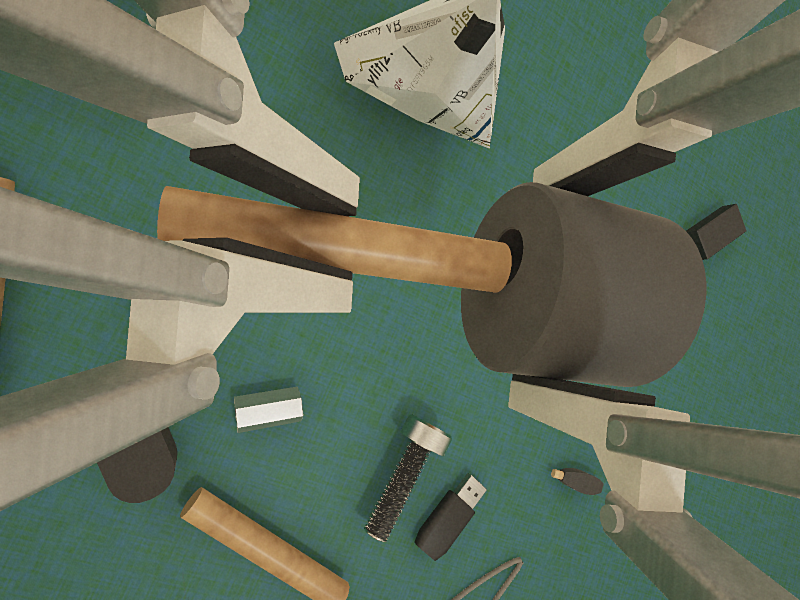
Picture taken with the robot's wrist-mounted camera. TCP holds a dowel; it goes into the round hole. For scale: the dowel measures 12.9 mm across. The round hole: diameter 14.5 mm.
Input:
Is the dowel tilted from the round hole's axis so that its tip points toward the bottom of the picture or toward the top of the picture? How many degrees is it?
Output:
up, 2.4°

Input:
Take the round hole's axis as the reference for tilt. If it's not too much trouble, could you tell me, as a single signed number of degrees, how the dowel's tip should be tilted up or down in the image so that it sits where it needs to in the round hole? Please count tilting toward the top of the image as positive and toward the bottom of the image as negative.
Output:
-2.4°

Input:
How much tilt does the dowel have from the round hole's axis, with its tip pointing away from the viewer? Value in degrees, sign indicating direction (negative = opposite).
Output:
-2.5

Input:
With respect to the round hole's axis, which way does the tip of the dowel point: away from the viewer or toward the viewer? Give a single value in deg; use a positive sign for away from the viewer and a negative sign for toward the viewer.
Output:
-2.5

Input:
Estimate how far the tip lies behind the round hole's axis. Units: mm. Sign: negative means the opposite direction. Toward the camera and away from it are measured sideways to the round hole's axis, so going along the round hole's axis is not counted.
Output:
0.9

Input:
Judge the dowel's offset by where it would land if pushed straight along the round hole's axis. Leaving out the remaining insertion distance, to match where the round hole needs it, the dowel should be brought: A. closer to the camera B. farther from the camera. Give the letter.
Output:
A

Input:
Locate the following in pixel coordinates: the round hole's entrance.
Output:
(505, 256)

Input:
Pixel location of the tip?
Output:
(498, 267)

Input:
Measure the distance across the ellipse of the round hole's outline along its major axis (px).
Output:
57 px

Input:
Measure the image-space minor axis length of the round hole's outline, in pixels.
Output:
29 px

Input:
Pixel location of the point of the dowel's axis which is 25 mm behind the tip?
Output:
(406, 253)

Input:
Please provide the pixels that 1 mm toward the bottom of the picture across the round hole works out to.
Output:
4.0

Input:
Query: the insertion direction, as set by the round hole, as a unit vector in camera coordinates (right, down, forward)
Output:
[0.93, 0.15, 0.34]

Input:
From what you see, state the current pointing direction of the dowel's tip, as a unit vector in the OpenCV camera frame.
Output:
[0.95, 0.12, 0.29]

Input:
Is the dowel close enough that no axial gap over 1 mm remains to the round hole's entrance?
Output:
yes

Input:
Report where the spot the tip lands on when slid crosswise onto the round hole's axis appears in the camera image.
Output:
(503, 256)

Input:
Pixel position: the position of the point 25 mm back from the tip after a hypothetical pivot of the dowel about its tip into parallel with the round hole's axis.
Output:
(408, 249)

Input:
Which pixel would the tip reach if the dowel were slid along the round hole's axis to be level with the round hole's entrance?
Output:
(501, 268)

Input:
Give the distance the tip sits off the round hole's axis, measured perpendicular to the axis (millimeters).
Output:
3.2 mm
